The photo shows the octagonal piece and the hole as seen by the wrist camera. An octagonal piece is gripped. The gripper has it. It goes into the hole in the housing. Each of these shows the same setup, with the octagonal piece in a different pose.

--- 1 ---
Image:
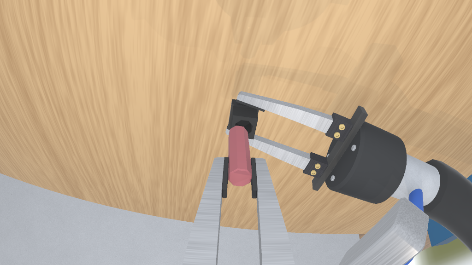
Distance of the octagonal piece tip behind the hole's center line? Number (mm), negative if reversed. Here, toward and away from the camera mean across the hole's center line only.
-14.4

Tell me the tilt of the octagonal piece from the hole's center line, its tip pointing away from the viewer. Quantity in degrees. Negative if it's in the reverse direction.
2
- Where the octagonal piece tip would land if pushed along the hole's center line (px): [238, 111]

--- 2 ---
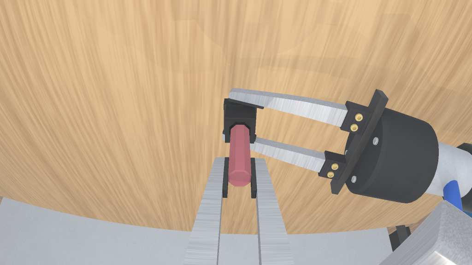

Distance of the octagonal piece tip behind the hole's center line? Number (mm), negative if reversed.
0.0

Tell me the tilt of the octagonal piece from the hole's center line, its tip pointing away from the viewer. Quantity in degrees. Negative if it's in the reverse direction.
0
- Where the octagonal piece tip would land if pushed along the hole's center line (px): [239, 131]

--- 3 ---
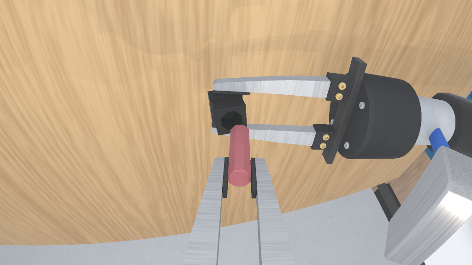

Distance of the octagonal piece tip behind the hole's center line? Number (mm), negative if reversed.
7.3

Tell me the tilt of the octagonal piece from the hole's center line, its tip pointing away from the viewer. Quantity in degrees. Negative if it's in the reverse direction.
6
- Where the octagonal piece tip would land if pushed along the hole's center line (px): [238, 128]

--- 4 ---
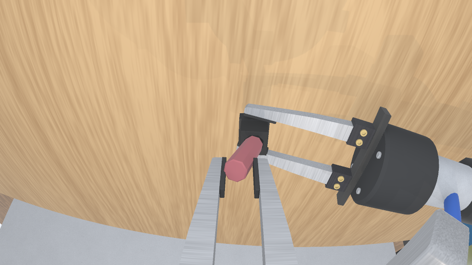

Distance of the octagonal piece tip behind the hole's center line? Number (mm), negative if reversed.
-5.6

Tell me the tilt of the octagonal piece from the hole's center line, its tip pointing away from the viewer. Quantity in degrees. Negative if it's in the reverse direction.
15
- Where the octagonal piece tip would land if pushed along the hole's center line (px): [253, 136]

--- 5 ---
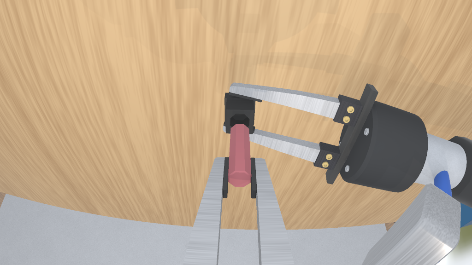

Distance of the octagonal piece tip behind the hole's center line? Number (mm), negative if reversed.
-2.4

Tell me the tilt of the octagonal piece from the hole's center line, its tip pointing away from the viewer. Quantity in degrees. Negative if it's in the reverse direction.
-1
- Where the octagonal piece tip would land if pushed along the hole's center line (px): [239, 119]

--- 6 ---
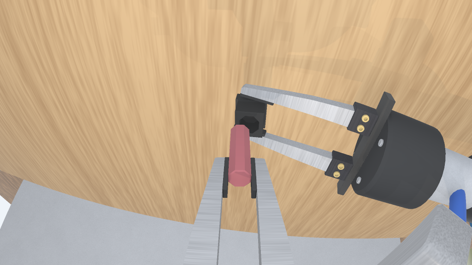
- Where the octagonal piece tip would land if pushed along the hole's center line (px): [241, 123]

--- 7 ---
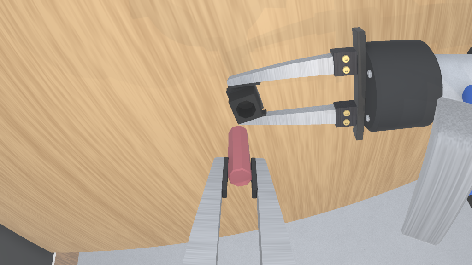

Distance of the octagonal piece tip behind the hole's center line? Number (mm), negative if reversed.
4.3

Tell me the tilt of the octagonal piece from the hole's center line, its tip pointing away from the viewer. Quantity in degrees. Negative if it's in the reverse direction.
1
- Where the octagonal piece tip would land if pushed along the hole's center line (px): [237, 115]

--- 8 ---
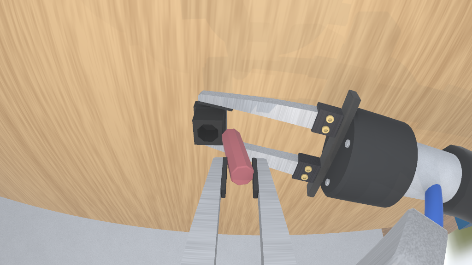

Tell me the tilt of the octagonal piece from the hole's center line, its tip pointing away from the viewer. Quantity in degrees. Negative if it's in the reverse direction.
8
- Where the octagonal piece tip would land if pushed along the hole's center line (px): [230, 135]
